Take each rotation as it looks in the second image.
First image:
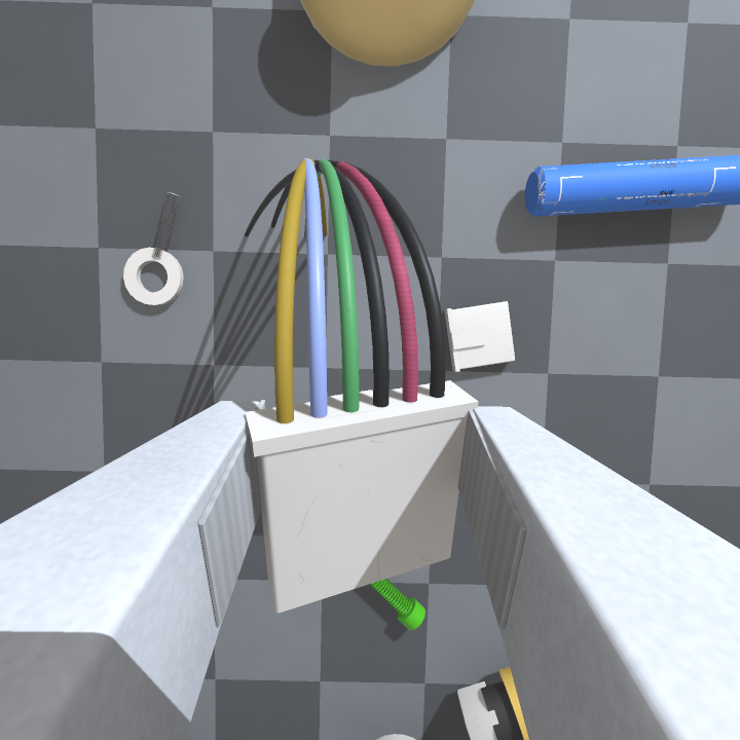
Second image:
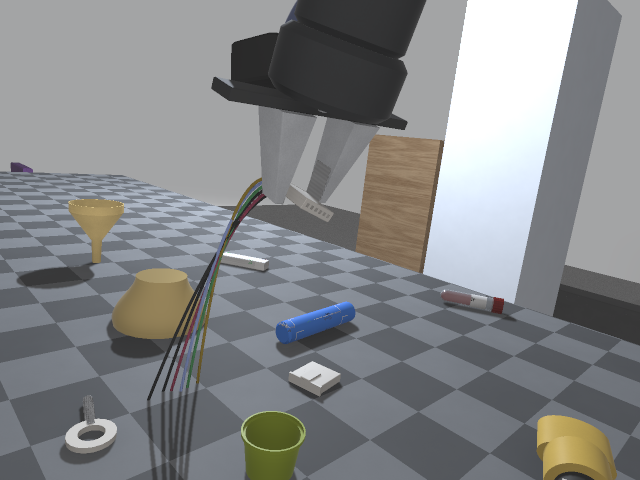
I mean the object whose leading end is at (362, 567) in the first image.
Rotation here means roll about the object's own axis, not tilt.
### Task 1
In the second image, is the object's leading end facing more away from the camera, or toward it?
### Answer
Toward
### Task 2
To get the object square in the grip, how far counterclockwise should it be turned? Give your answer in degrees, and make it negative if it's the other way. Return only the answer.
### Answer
22
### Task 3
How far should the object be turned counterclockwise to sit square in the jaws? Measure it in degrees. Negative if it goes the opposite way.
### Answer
22
